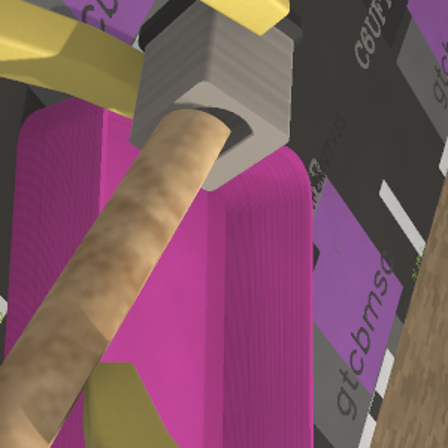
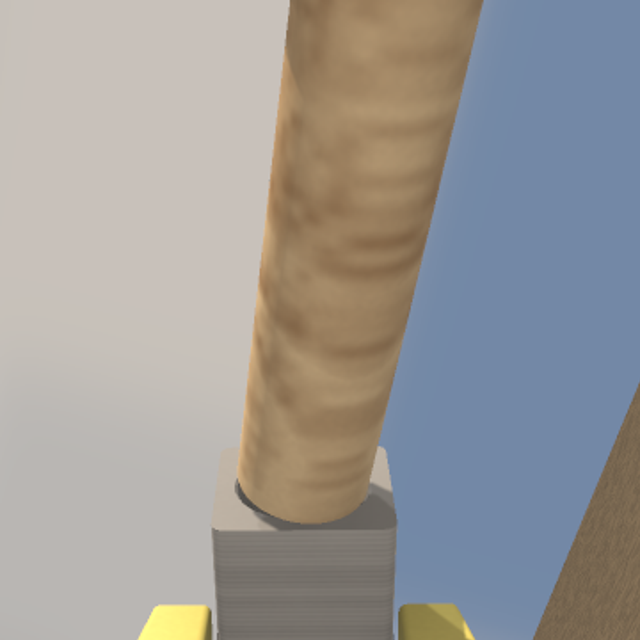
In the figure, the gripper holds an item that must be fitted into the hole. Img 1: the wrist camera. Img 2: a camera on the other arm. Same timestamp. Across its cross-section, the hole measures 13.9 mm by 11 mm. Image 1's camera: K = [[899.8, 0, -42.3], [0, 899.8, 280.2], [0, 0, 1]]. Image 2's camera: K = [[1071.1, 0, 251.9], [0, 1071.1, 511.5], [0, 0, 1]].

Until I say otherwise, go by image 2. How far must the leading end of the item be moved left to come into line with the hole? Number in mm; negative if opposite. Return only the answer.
0.0
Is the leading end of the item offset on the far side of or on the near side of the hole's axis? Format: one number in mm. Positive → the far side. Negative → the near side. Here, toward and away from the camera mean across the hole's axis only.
-2.0
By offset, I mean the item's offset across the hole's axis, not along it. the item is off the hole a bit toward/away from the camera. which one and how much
toward, 2.0 mm
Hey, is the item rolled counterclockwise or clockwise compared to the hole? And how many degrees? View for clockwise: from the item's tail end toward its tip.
24.1° counterclockwise
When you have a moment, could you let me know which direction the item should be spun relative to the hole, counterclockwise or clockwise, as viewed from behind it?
Clockwise
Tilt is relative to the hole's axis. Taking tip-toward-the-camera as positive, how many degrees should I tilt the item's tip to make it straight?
15.9 degrees
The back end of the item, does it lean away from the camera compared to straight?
No
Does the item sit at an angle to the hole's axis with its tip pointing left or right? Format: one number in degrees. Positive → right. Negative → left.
-7.6
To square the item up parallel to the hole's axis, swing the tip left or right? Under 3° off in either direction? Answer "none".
right
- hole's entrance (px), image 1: (206, 139)
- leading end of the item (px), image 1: (196, 143)
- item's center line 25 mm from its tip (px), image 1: (130, 252)
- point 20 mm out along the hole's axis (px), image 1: (196, 238)
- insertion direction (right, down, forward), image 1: [0.23, -0.81, 0.54]
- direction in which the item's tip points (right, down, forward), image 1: [0.51, -0.70, 0.49]
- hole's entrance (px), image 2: (303, 485)
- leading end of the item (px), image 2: (302, 475)
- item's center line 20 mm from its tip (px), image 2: (331, 313)
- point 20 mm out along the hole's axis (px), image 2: (301, 300)
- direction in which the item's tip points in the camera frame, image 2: [-0.09, 0.69, 0.71]
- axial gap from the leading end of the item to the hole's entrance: 2.2 mm
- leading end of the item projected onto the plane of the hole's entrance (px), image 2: (303, 494)
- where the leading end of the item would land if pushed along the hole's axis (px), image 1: (197, 133)
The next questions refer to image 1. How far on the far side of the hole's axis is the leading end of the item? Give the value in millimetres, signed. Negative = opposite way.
-1.3
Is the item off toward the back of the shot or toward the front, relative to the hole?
Toward the front
